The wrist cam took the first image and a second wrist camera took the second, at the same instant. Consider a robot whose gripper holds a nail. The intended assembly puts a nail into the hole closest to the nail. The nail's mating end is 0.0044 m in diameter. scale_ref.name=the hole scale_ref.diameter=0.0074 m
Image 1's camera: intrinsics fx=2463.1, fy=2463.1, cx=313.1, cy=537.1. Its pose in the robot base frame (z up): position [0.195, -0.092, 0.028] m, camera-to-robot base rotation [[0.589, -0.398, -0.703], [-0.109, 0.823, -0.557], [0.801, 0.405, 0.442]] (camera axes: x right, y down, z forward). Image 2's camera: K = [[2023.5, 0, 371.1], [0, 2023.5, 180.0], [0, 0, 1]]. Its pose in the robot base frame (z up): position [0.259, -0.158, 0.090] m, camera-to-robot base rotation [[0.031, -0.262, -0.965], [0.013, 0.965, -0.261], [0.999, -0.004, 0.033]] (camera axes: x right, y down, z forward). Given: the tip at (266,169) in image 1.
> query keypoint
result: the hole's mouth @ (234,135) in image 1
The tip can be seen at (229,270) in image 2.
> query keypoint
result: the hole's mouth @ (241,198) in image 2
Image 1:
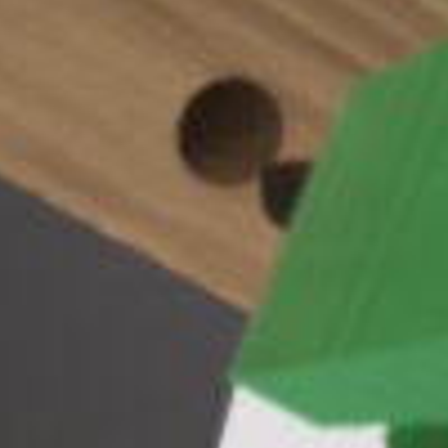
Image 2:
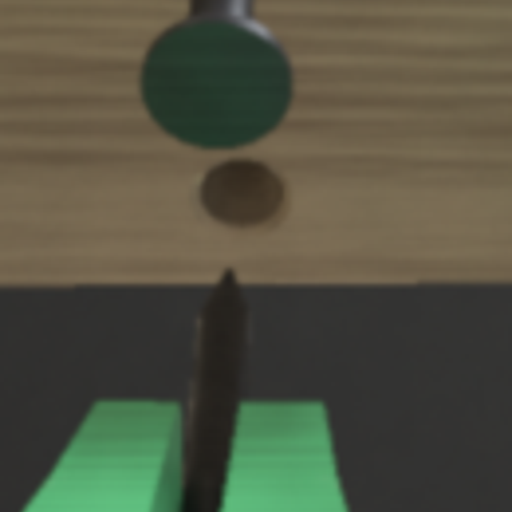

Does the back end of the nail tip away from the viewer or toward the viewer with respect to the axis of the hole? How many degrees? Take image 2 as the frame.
1 deg toward
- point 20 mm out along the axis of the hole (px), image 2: (235,348)
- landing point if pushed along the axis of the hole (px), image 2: (232,199)
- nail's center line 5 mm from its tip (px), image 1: (288,188)
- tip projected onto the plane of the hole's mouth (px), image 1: (224,130)
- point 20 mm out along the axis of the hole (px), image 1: (324,219)
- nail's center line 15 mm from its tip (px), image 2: (220,387)
